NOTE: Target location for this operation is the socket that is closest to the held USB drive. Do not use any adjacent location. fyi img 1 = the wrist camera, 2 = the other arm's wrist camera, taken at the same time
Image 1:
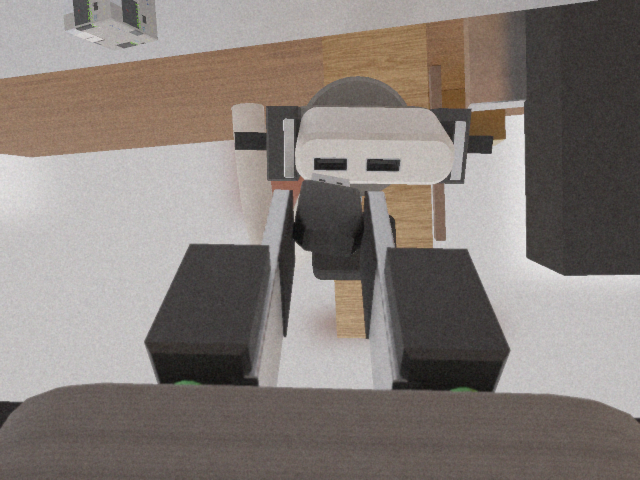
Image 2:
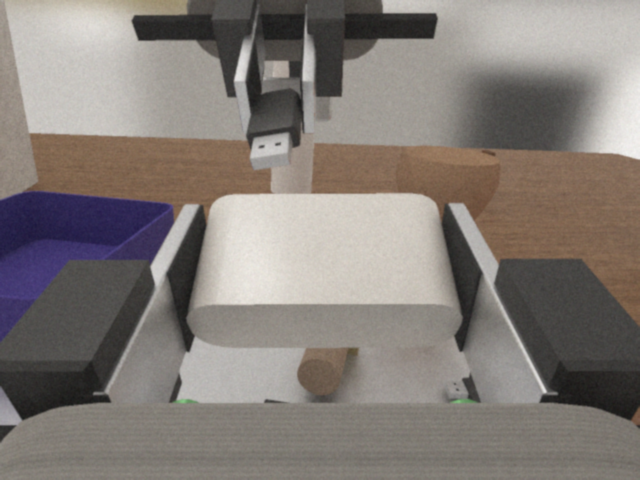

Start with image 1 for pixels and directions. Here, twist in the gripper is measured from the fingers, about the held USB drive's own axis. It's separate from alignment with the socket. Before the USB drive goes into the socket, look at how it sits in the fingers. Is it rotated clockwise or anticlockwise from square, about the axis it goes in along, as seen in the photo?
It's rotated clockwise from square.
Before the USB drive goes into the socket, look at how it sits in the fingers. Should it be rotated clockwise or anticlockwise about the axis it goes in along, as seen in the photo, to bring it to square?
It should be rotated anticlockwise.
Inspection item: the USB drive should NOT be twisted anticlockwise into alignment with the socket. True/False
False
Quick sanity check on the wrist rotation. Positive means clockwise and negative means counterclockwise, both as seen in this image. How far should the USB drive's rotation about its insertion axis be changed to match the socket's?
-10°
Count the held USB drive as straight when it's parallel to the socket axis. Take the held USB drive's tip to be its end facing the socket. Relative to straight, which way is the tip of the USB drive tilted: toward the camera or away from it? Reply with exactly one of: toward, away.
away
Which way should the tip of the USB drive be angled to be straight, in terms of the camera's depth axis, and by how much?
Toward the camera, 6°
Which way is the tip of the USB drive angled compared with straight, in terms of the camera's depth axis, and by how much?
Away from the camera, 6°
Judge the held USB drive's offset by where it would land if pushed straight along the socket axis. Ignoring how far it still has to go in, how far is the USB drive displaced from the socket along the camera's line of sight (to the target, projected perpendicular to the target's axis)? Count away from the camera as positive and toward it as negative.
-4.7 mm
